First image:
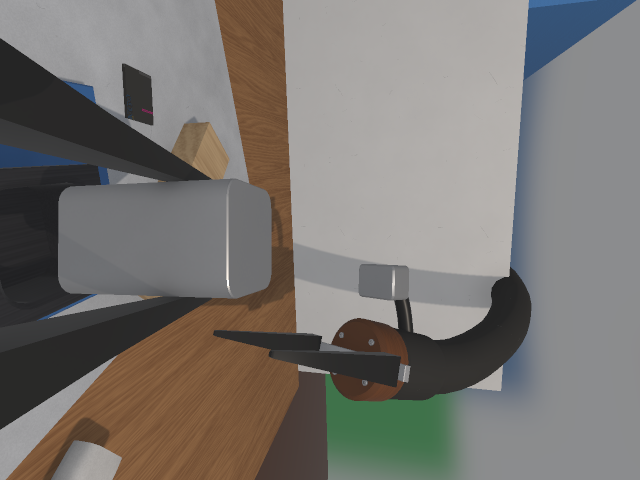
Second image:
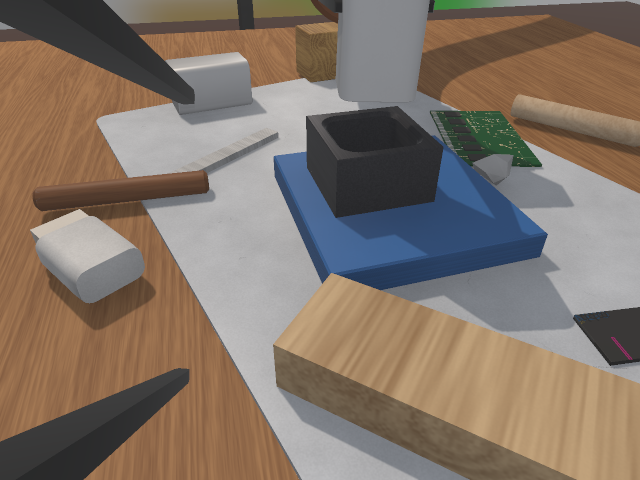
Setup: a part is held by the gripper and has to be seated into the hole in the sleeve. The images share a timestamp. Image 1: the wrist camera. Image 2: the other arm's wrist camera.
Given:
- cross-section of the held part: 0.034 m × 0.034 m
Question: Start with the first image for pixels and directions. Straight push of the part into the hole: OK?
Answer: Not yet. Twist the part 14° counterclockwise, as seen from its tail end. Then slide it straight in.

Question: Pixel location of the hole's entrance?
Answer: (54, 239)

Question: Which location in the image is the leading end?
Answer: (102, 240)

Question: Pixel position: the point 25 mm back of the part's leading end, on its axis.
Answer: (165, 239)

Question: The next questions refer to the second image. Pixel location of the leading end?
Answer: (373, 88)

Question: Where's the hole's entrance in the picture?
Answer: (370, 129)

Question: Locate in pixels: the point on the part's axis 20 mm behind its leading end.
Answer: (378, 43)

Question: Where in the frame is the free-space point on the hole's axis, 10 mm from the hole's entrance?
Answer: (372, 110)

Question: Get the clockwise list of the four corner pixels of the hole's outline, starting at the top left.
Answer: (321, 119), (391, 111), (424, 141), (346, 152)

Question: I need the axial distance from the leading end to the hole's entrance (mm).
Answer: 20

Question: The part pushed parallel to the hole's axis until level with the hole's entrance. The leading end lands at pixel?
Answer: (371, 129)

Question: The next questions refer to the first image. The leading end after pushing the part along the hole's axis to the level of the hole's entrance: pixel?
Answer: (54, 239)
